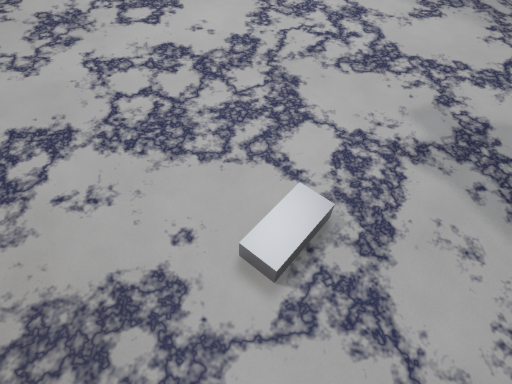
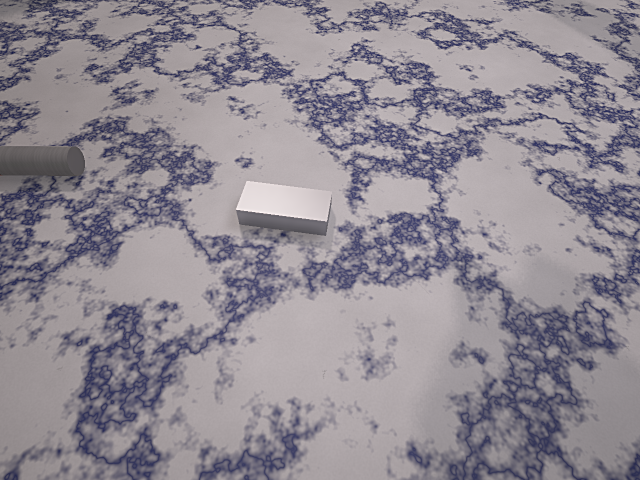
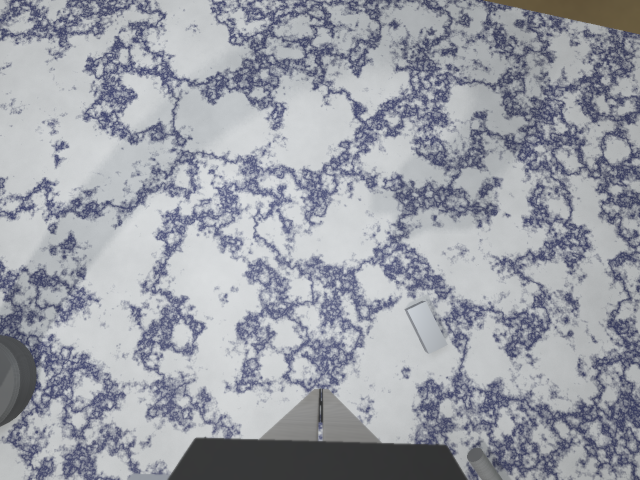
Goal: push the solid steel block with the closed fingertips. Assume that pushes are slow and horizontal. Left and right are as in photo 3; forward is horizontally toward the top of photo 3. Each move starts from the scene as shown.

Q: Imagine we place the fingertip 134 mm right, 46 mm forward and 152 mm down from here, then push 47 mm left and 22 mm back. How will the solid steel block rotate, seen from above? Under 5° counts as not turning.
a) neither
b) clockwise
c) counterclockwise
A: c

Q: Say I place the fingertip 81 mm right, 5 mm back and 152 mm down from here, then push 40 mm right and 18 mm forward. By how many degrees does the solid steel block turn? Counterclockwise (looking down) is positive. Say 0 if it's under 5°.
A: 59

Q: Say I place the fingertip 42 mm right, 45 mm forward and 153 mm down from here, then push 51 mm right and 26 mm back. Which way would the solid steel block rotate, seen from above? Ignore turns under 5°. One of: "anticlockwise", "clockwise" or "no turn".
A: clockwise

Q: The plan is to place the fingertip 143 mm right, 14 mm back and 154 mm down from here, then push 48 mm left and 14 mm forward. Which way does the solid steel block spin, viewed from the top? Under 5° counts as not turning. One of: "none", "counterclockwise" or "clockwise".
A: clockwise
